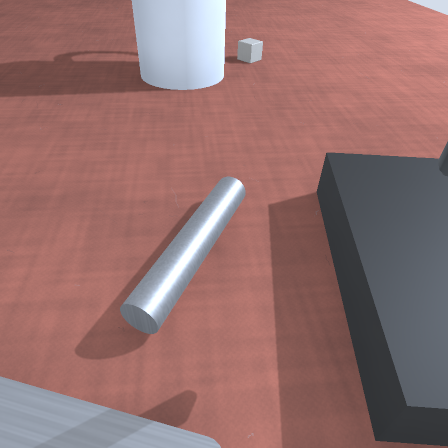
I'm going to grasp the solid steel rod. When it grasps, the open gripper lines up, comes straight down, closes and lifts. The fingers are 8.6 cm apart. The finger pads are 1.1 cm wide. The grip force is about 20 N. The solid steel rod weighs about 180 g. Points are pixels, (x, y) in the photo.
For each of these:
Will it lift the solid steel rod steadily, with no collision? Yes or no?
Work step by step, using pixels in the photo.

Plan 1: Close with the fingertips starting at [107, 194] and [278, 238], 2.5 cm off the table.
Way in: clear.
Between the pads: nothing. They close 0.7 cm short of it.
Answer: No
